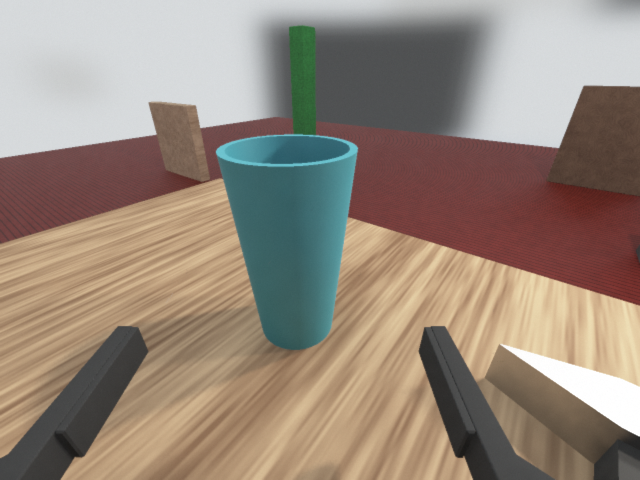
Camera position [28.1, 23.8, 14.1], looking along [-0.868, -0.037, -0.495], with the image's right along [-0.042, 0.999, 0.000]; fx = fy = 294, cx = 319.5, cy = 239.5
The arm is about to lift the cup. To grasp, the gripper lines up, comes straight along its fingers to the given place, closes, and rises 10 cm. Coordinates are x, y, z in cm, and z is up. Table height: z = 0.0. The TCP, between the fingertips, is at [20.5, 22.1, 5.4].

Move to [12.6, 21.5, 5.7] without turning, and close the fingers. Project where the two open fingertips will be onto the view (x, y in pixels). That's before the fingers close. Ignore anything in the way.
[205, 232] and [377, 232]

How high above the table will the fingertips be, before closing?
5.7 cm

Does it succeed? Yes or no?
Yes

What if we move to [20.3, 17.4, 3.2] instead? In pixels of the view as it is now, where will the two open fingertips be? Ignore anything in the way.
[53, 368] and [297, 368]

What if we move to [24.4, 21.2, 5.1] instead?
[31, 463] and [422, 463]
